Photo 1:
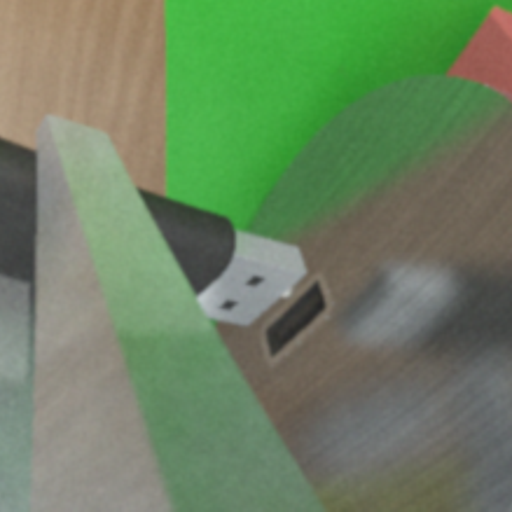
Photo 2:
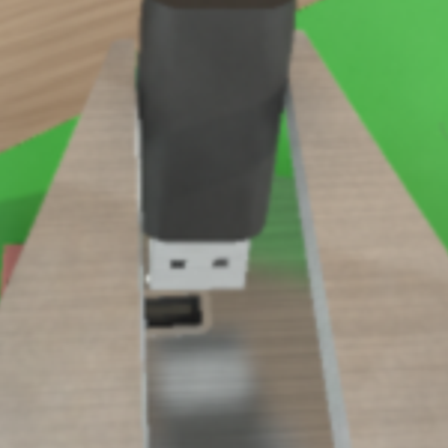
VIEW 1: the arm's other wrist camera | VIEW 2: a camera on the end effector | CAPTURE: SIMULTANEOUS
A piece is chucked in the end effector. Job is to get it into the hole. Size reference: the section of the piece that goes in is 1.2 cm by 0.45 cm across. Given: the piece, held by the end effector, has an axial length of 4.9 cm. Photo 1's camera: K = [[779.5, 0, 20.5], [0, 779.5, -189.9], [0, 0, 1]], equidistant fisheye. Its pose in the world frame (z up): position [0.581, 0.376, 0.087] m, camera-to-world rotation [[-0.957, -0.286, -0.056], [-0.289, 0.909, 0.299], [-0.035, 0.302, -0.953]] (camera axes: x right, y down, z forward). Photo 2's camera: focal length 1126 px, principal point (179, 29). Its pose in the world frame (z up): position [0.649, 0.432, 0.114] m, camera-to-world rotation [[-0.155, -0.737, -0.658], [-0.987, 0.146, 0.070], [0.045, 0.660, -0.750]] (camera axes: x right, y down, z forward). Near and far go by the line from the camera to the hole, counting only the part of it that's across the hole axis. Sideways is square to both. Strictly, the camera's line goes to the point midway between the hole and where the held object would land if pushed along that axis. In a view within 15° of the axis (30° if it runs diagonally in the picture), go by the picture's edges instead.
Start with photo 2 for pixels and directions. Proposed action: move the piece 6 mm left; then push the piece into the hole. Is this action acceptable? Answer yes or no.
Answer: No. Tilt the piece's back end 4° left, pivoting on its leading end. Then make that move, and push it straight in.
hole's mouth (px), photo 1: (294, 320)
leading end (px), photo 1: (273, 287)
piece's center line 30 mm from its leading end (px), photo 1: (65, 229)
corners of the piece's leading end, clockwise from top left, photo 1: (240, 300), (299, 246), (308, 273), (247, 327)
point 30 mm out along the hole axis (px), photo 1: (95, 279)
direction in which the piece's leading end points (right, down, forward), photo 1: [0.88, 0.45, 0.13]
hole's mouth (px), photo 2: (155, 312)
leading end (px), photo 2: (195, 275)
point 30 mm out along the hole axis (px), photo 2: (143, 161)
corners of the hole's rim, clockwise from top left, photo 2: (108, 299), (201, 294), (203, 326), (108, 331)
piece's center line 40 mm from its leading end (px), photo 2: (215, 51)
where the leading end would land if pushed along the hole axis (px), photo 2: (197, 310)
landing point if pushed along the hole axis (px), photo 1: (320, 296)
